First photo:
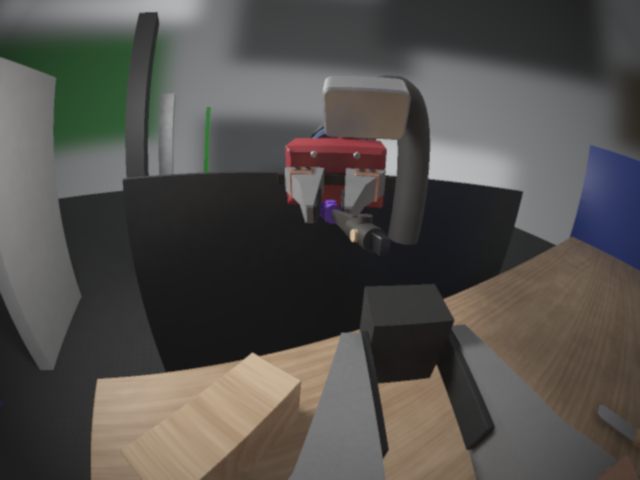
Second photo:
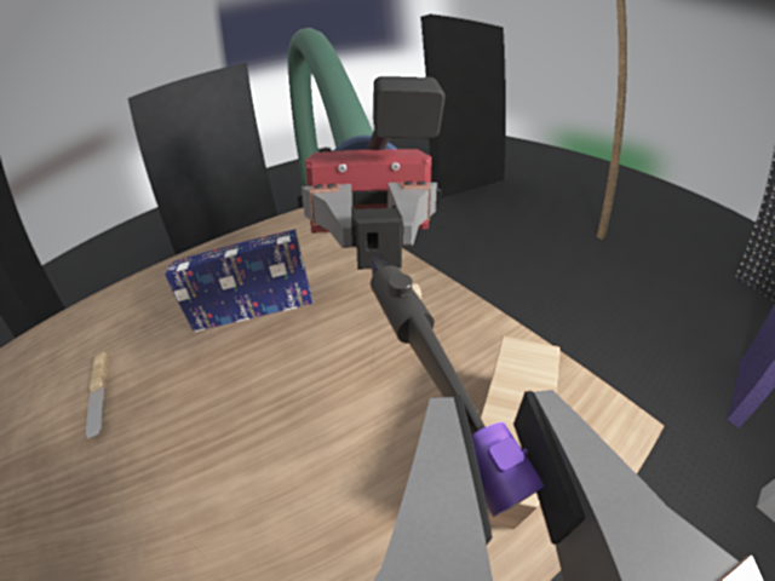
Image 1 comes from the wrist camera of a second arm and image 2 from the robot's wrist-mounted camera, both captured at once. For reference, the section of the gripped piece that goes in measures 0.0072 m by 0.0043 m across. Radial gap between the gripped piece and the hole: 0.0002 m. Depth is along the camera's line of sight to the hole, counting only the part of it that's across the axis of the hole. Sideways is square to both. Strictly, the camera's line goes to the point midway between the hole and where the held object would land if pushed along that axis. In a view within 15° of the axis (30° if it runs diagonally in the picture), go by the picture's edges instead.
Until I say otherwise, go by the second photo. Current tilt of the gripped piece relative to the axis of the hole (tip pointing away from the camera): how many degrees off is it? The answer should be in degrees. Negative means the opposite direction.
-11
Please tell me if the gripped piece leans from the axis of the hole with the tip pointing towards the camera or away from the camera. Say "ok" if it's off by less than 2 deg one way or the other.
towards
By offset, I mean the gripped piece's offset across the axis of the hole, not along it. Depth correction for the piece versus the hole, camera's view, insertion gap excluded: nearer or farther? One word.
farther
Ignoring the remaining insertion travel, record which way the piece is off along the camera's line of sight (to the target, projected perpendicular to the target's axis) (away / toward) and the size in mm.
Toward, 4.1 mm
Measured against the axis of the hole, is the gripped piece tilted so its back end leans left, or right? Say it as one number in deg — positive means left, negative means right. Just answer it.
-14
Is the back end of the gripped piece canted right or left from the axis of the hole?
right
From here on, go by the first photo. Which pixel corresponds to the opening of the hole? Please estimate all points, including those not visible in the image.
[404, 308]
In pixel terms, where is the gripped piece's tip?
[385, 247]
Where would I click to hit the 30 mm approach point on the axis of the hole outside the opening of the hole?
[384, 257]
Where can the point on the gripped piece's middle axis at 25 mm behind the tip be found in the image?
[359, 230]
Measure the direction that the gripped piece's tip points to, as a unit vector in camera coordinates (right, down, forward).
[0.26, 0.28, -0.92]
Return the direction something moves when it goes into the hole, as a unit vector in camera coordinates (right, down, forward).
[0.00, 0.44, -0.90]
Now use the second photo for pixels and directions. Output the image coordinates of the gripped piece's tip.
[377, 264]
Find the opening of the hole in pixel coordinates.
[372, 241]
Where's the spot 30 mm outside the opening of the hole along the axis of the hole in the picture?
[377, 275]
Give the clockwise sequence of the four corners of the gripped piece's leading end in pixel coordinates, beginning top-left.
[370, 256], [382, 254], [383, 272], [371, 275]
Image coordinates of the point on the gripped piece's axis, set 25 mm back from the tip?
[407, 315]
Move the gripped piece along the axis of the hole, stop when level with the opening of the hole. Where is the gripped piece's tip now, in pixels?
[371, 232]
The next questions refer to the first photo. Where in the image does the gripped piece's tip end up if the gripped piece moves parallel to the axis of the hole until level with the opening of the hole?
[407, 297]
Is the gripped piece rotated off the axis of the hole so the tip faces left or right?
right
